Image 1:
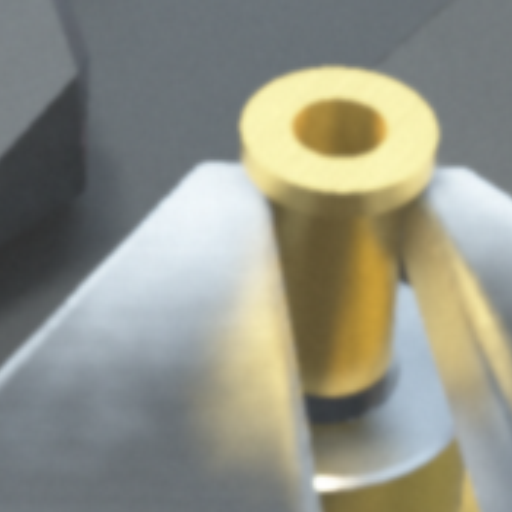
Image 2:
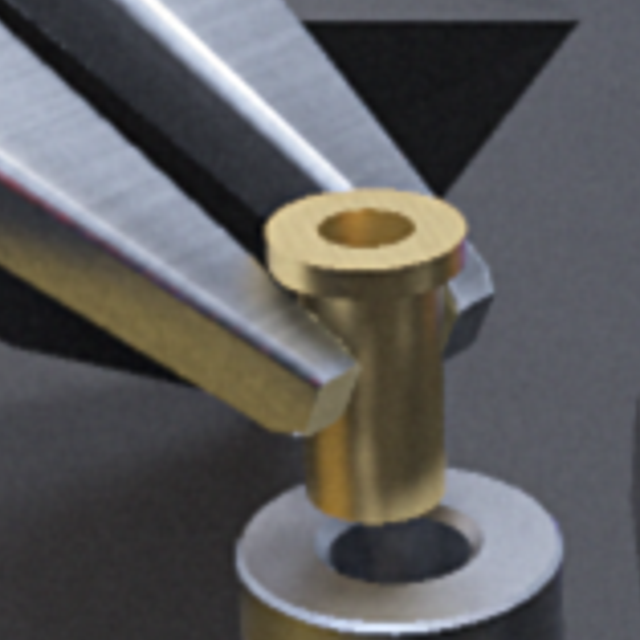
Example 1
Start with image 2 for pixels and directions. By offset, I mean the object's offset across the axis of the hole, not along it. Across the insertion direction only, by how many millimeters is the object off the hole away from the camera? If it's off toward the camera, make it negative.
+1 mm
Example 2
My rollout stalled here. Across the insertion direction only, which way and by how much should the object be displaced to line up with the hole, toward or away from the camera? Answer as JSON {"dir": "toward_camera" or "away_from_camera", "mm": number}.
{"dir": "toward_camera", "mm": 1}
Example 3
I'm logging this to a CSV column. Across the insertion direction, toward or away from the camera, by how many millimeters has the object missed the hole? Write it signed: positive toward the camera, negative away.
-1
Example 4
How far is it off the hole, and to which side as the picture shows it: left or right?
1 mm to the left
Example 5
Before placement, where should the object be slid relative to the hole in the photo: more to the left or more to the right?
It should be slid more to the right.
